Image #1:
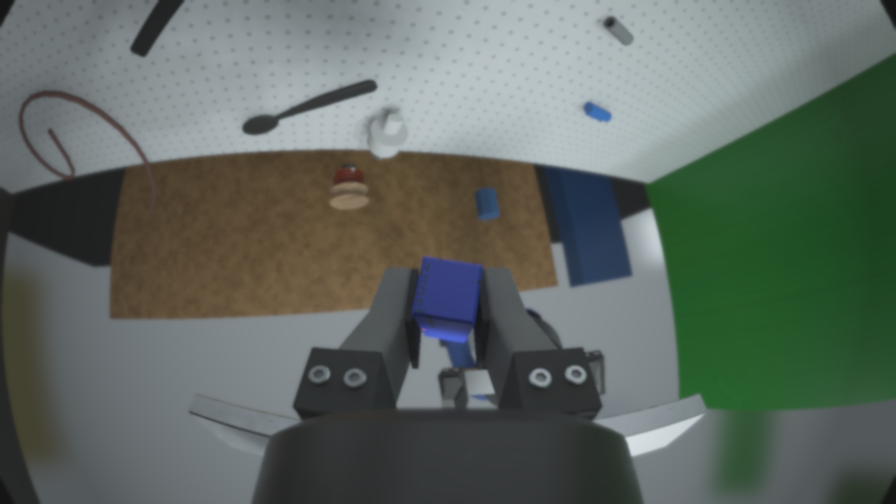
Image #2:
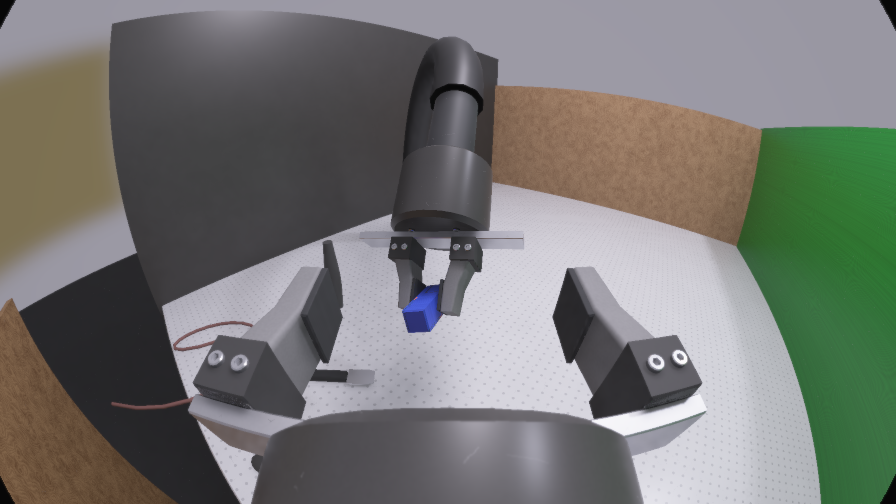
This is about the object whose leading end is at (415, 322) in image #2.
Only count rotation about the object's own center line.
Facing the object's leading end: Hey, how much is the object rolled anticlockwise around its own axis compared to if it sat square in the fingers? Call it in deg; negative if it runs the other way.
+9
